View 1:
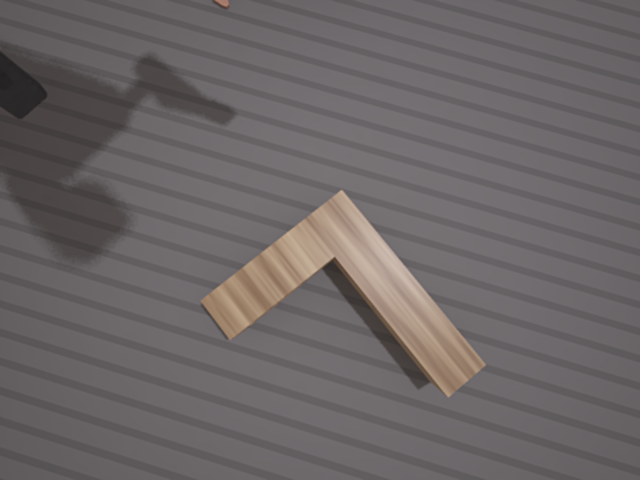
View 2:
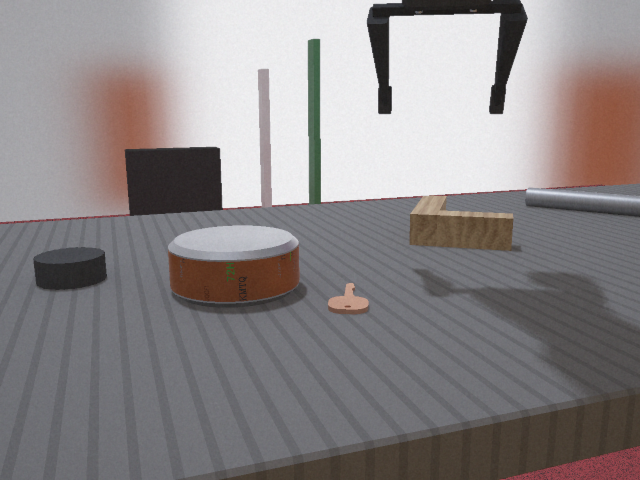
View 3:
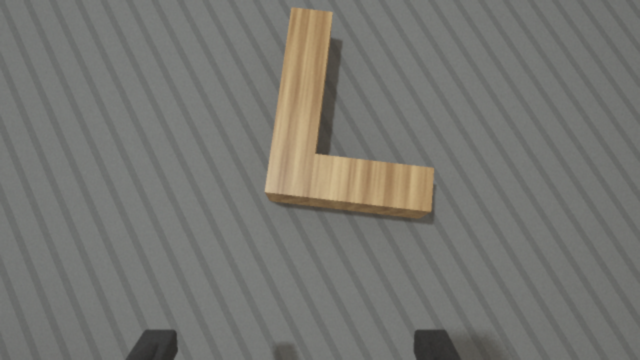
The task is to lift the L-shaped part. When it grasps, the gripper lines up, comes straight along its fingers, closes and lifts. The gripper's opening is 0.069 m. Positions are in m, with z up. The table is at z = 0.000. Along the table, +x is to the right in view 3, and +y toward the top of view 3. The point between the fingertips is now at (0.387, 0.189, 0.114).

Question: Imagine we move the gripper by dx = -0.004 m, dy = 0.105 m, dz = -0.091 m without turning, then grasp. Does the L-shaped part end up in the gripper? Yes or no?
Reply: Yes

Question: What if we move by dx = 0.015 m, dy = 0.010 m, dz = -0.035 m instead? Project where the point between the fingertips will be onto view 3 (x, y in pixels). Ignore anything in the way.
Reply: (338, 301)

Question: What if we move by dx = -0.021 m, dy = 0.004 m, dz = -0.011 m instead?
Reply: (230, 321)
